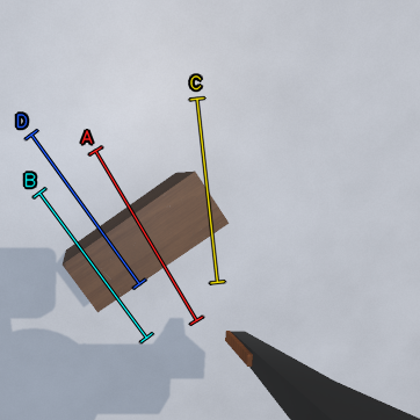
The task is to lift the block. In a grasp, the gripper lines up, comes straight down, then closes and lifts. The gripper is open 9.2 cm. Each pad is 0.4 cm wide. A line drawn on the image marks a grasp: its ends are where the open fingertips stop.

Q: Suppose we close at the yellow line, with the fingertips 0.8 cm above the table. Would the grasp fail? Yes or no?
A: Yes
